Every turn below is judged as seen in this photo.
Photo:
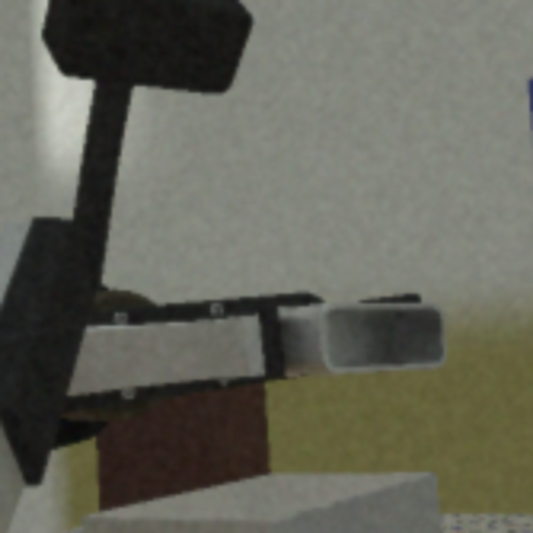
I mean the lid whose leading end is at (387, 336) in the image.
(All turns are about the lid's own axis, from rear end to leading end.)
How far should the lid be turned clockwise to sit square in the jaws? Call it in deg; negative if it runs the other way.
-5
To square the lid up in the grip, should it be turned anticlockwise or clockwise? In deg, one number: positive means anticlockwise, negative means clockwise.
5
